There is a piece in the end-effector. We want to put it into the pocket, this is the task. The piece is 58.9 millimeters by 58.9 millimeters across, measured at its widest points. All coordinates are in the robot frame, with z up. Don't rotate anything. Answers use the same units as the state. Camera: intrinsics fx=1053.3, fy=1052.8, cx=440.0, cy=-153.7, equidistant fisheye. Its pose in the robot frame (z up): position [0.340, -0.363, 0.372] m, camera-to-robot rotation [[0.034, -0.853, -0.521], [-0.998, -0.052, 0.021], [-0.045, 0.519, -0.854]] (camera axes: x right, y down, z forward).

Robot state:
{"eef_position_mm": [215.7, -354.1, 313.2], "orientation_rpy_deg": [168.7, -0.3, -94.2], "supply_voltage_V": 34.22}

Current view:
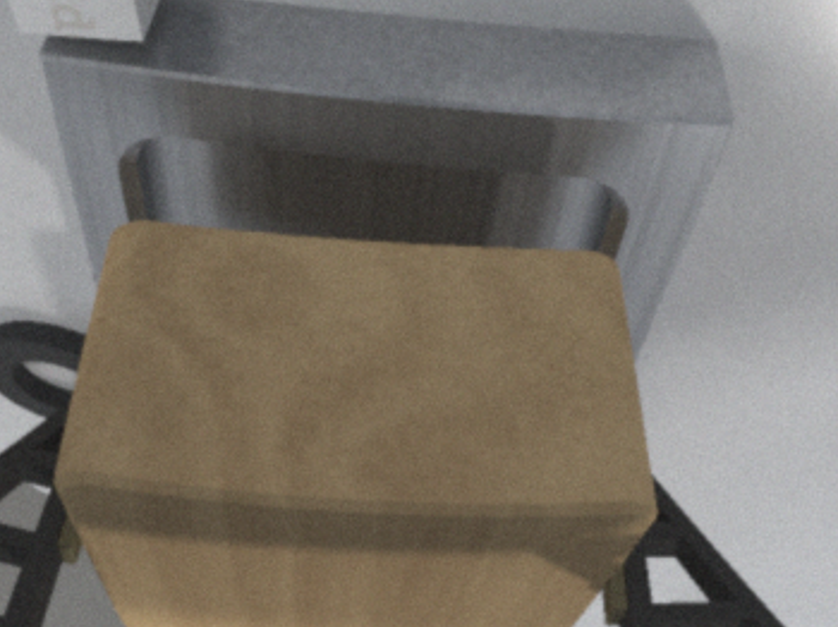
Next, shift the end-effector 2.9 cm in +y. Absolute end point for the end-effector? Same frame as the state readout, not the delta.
[215.7, -325.1, 313.2]
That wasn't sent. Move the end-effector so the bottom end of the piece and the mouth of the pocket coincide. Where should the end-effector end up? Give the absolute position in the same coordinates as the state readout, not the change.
[208.8, -354.0, 299.2]
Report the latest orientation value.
[168.7, -0.3, -94.2]
